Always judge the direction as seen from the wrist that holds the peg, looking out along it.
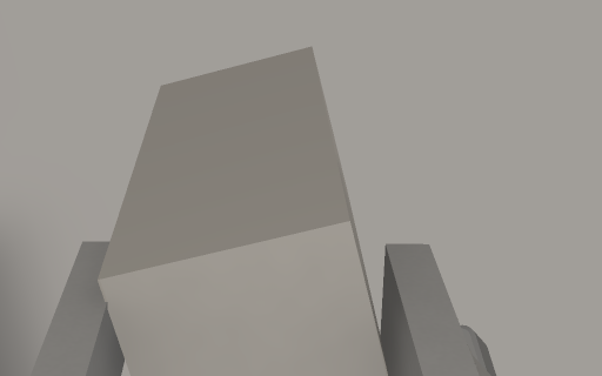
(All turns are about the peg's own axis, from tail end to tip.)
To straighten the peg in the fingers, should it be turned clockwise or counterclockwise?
clockwise
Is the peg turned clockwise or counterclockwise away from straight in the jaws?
counterclockwise
